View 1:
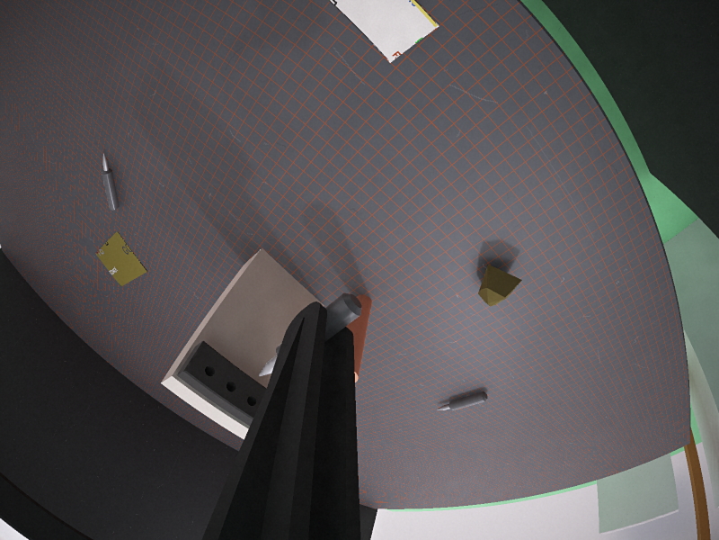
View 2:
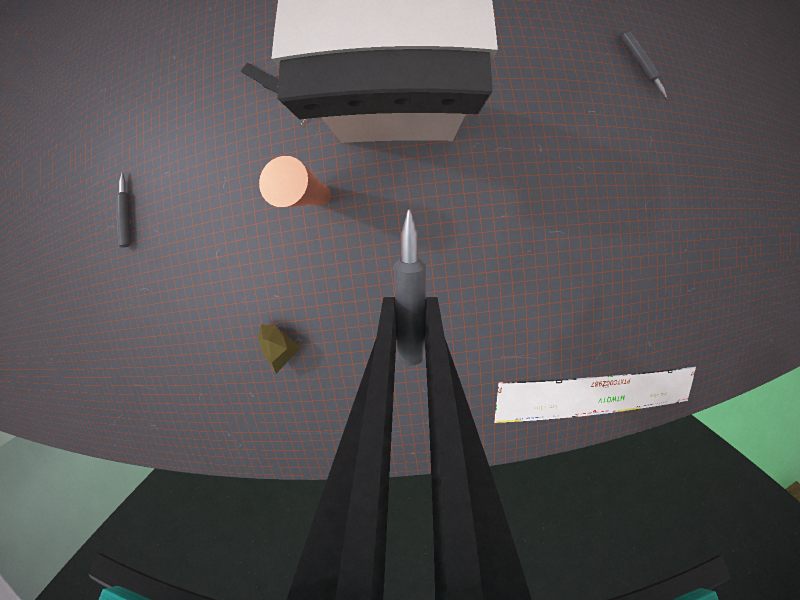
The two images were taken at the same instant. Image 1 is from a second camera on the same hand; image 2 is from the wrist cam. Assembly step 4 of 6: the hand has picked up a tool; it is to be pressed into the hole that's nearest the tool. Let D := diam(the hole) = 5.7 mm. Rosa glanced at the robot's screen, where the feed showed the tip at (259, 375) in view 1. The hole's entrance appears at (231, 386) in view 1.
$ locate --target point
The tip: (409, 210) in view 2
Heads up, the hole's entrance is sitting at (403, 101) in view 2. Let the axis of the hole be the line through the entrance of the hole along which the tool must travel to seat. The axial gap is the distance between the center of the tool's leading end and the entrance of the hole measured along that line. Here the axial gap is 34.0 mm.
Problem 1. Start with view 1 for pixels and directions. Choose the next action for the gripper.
Tilt the tool's rear end 13° toward the bottom of the picture and 16° toward the viewer, pivoting on its tip. Shift the tool 1.7 mm away from the viewer. Then guide it straight in.
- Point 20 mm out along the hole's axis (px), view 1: (248, 380)
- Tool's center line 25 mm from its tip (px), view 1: (296, 347)
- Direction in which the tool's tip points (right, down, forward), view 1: [-0.75, 0.61, 0.26]
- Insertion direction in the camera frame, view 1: [-0.71, 0.42, 0.56]
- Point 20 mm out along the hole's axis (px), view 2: (404, 163)
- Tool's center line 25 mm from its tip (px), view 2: (410, 284)
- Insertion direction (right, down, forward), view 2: [-0.01, -0.98, -0.19]
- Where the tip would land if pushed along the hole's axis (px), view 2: (407, 100)
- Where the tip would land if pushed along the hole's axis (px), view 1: (228, 386)
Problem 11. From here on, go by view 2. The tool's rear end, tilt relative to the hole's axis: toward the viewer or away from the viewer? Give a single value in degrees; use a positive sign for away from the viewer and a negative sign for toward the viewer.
20
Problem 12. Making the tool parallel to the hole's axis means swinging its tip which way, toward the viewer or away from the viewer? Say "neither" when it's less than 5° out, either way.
Away
